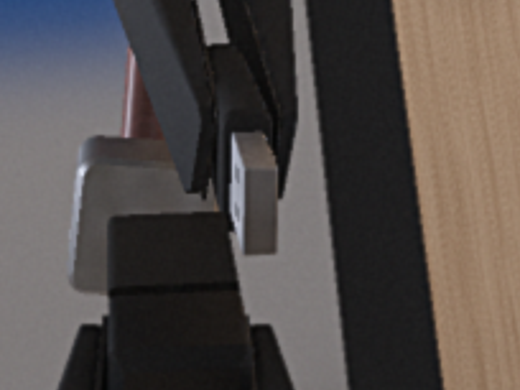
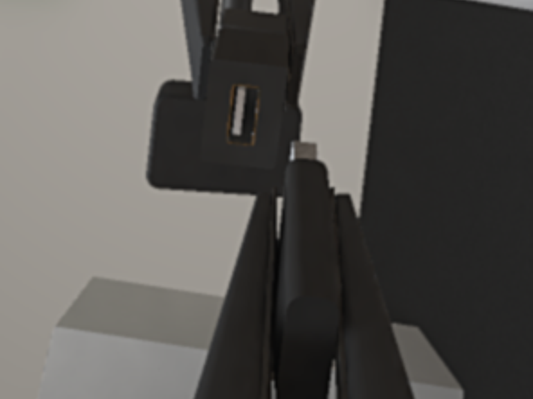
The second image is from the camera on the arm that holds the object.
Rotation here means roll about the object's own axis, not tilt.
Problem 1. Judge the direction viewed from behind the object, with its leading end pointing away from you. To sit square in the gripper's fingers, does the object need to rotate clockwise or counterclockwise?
Counterclockwise

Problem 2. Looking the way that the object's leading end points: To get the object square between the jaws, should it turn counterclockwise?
Yes

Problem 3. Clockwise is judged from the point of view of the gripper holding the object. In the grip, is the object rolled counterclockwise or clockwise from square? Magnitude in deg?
7° clockwise

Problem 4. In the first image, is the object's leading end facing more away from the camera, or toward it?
Toward
